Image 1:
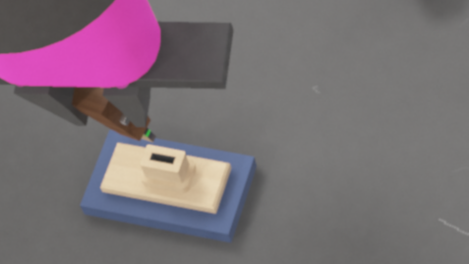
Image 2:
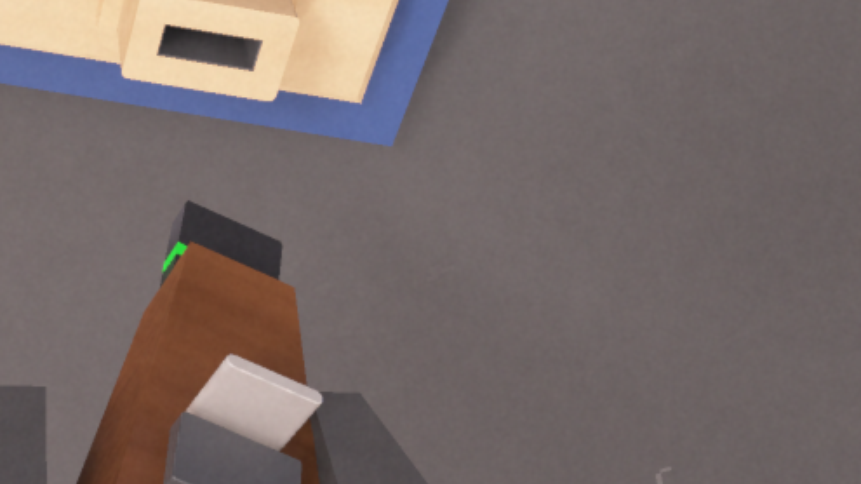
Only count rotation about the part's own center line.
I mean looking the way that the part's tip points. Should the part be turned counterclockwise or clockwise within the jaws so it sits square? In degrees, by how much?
Counterclockwise, 21 degrees

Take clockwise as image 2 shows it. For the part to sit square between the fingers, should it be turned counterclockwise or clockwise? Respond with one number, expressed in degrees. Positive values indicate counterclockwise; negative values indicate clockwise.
21

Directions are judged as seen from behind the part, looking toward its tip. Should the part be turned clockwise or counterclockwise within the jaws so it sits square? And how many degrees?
Counterclockwise, 21 degrees

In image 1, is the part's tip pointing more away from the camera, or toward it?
Away
